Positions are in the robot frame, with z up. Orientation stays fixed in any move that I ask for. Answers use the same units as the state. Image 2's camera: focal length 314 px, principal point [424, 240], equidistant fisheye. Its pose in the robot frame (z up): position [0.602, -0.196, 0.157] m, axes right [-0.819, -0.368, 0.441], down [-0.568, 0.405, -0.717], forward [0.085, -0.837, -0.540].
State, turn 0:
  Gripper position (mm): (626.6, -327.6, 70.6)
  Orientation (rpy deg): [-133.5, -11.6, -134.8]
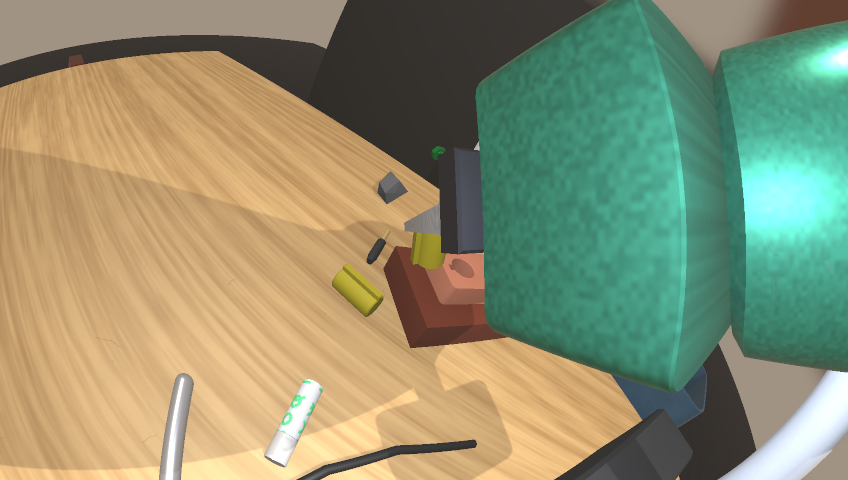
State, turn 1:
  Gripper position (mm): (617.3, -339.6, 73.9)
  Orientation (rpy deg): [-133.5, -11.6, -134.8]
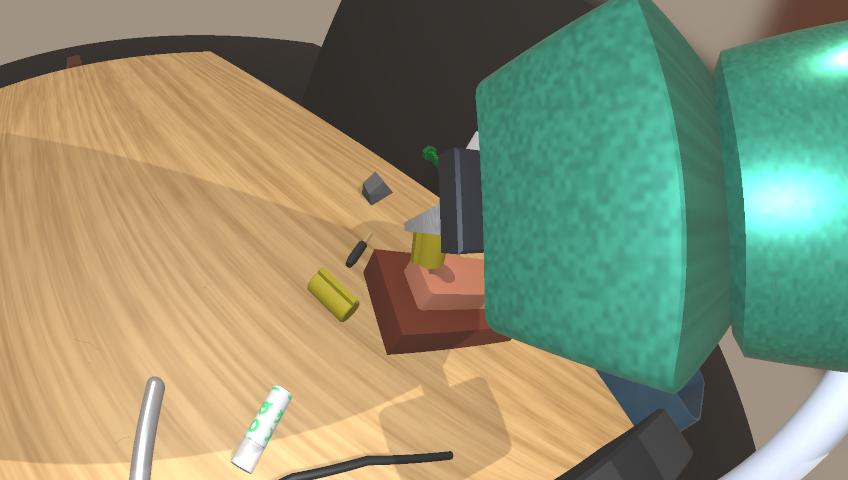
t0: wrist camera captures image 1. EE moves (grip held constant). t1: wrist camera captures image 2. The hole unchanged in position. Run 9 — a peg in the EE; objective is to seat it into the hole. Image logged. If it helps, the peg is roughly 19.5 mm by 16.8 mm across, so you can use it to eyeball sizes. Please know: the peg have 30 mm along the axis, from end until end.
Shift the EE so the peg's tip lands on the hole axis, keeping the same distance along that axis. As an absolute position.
(606.3, -351.4, 73.9)
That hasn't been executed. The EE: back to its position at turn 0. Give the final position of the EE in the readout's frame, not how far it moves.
(626.6, -327.6, 70.6)
